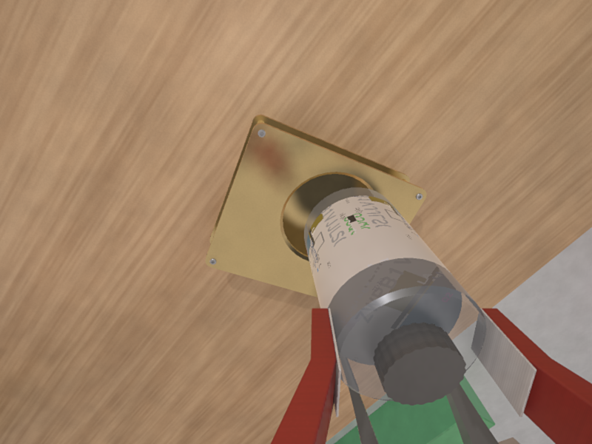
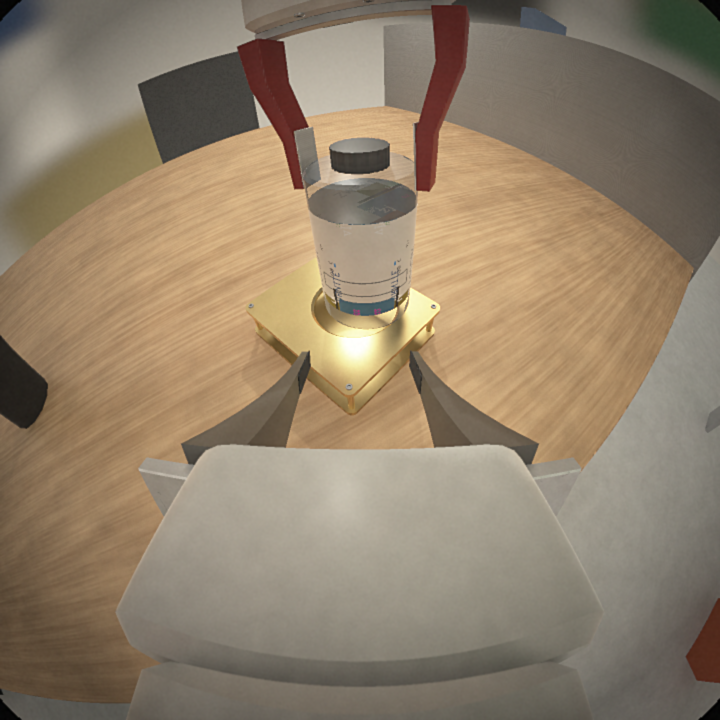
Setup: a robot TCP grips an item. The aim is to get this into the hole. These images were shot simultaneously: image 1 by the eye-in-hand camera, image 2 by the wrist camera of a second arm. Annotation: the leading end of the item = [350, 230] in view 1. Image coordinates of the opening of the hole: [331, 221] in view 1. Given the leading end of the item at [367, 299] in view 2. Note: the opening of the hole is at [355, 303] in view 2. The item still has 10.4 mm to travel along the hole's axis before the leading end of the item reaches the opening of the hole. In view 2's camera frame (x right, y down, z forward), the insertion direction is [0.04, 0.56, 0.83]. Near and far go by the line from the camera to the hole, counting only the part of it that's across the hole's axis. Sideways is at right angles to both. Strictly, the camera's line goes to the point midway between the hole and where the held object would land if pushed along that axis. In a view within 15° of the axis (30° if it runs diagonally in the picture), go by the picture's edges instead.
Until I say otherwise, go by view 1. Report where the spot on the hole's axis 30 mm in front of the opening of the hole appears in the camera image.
[340, 242]
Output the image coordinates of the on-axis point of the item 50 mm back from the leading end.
[372, 274]
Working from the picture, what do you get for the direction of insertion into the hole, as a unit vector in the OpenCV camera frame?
[-0.10, -0.46, 0.88]
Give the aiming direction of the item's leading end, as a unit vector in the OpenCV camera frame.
[-0.09, -0.46, 0.89]
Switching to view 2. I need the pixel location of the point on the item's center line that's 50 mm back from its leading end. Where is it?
[364, 243]
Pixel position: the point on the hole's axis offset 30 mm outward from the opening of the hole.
[353, 274]
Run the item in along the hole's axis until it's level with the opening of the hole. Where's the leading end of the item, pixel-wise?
[367, 308]
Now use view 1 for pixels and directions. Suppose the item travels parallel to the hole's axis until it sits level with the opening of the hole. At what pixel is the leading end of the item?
[346, 223]
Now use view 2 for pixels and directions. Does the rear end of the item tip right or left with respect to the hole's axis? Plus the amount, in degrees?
left, 1 degree
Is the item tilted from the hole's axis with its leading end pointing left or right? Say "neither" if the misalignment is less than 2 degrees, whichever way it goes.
neither
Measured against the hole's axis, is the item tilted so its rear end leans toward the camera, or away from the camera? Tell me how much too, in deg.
0 degrees
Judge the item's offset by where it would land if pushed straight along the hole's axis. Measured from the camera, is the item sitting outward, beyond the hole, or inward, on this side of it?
Inward
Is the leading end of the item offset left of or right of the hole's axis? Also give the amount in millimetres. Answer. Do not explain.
right, 9.5 mm
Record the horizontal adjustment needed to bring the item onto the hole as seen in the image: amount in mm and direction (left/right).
9.5 mm left
